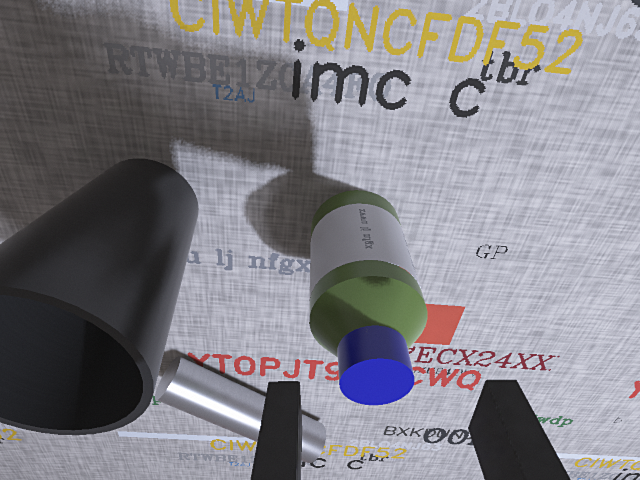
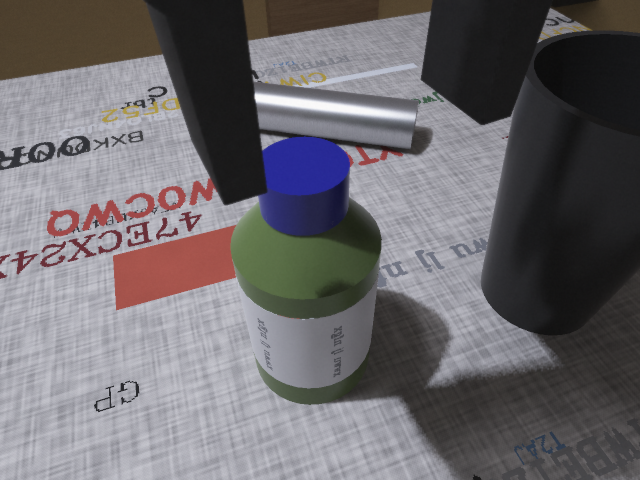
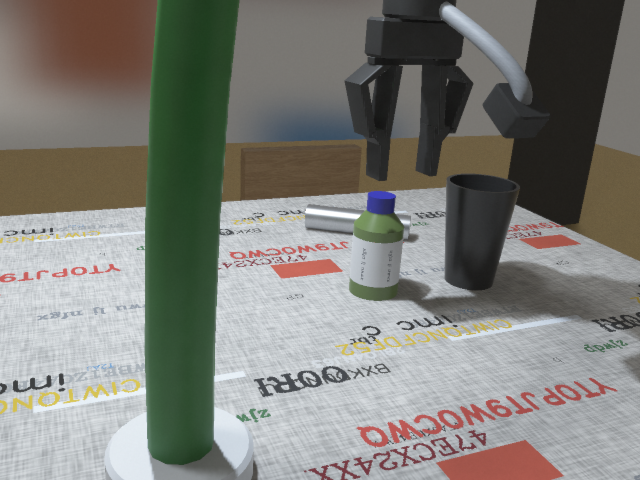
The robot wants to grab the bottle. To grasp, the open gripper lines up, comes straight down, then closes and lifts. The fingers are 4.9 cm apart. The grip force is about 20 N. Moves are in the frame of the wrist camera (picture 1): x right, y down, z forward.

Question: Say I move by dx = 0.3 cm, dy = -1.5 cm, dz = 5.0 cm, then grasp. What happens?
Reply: It's held firmly, and lifts cleanly.

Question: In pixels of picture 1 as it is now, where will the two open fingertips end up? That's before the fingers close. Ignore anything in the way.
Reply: (314, 318) and (435, 317)
